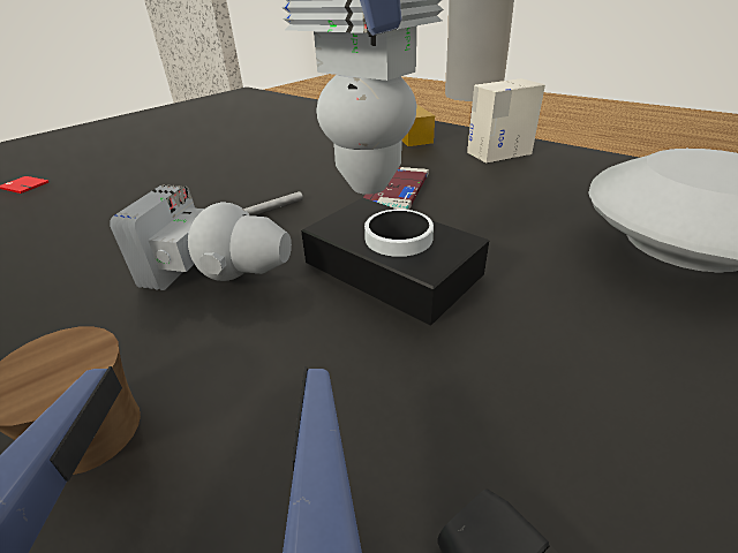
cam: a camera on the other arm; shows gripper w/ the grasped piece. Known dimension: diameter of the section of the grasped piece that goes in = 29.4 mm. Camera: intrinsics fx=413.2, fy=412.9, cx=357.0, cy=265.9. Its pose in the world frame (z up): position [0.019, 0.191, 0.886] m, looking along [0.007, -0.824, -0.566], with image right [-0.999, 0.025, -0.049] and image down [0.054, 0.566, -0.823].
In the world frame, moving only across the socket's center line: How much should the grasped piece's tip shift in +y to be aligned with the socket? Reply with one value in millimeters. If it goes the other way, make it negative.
-4
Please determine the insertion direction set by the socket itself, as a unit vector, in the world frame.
[0.00, 0.00, -1.00]
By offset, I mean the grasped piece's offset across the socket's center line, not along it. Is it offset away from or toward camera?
Toward
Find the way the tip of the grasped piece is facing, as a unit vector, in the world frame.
[0.00, 0.00, -1.00]
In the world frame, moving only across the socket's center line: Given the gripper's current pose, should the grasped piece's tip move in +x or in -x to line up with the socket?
-x
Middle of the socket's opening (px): (398, 224)
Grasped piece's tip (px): (369, 187)
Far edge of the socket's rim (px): (397, 210)
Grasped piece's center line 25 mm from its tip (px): (367, 132)
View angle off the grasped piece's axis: 66 degrees
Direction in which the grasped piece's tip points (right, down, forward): [0.05, 0.82, 0.57]
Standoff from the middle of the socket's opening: 23 mm
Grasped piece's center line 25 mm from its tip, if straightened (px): (367, 132)
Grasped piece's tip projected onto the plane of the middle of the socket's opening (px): (370, 229)
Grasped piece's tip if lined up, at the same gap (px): (399, 181)
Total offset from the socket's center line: 15 mm
